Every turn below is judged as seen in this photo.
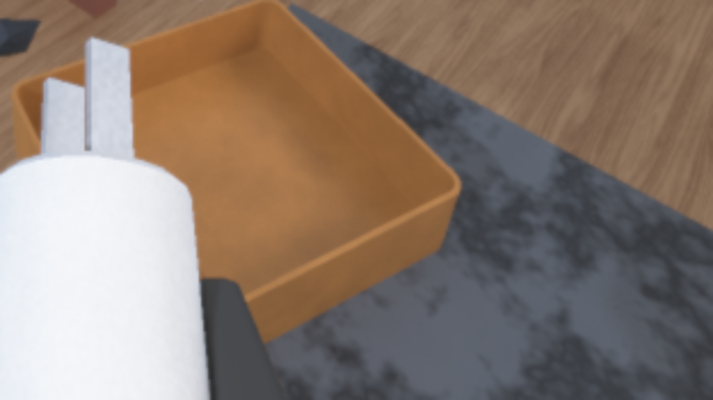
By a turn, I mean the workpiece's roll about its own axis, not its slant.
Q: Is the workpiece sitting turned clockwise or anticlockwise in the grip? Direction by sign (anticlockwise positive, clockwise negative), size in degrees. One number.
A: -30
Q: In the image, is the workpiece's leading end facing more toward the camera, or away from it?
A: Away
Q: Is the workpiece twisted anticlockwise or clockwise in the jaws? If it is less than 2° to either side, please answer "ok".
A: Clockwise
